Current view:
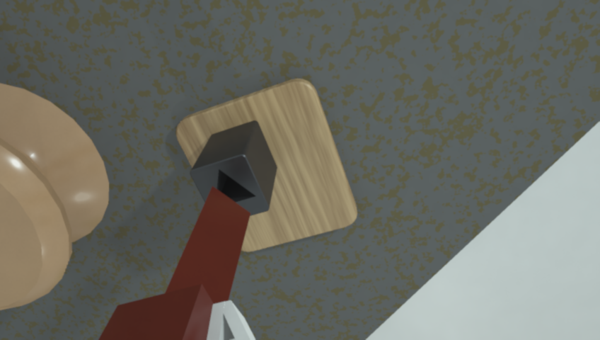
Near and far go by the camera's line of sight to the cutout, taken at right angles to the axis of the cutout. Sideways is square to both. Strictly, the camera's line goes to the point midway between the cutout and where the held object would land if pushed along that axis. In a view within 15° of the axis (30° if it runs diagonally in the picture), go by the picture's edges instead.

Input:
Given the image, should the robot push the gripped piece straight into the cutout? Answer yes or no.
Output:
Yes. It's lined up and straight, so slide it straight in.
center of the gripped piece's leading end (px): (223, 208)
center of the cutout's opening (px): (230, 191)
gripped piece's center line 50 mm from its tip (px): (185, 313)
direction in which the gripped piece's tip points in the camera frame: [0.06, -0.47, 0.88]
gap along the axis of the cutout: 11.7 mm
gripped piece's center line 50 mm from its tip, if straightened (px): (185, 313)
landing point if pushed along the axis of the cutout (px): (229, 191)
